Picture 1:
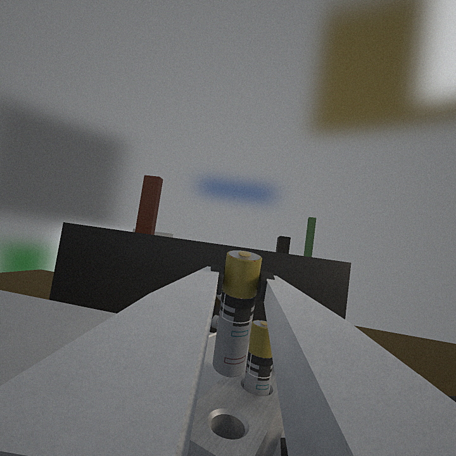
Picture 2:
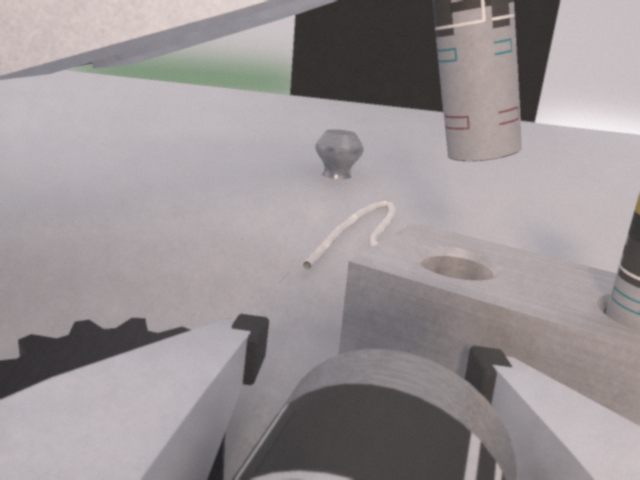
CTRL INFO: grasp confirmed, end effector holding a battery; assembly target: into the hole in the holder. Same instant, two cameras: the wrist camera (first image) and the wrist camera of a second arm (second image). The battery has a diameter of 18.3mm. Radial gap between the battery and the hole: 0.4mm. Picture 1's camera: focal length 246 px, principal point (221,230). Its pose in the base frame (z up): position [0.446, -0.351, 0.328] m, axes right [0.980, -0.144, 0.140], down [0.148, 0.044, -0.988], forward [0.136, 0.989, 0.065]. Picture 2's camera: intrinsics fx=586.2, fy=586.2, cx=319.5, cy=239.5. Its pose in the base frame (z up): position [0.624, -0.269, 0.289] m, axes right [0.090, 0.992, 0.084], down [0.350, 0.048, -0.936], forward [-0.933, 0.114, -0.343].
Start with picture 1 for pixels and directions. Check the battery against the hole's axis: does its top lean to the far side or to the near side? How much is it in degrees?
14.3° to the near side

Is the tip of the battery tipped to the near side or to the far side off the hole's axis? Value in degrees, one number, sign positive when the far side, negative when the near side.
14.3

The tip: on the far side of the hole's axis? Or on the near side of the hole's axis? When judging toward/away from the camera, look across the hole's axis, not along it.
Far side

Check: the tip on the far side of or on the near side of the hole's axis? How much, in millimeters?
2.1 mm to the far side

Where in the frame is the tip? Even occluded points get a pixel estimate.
(228,365)

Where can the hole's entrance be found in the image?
(228,422)

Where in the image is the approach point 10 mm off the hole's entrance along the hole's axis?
(230,403)

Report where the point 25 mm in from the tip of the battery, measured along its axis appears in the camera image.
(234,325)

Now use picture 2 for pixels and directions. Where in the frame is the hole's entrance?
(458,262)

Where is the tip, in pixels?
(484,153)

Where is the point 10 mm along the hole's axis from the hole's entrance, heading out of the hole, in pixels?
(464,227)

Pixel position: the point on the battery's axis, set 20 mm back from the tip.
(478,73)

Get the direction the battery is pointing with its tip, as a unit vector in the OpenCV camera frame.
[0.16, 0.94, 0.31]

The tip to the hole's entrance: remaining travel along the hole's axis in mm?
28.9 mm

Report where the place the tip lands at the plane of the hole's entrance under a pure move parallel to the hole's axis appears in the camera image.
(465,258)

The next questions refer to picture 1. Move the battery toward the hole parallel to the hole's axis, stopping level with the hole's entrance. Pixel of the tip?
(221,418)

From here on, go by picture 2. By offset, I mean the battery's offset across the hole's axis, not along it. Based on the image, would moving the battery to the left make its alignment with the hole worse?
No
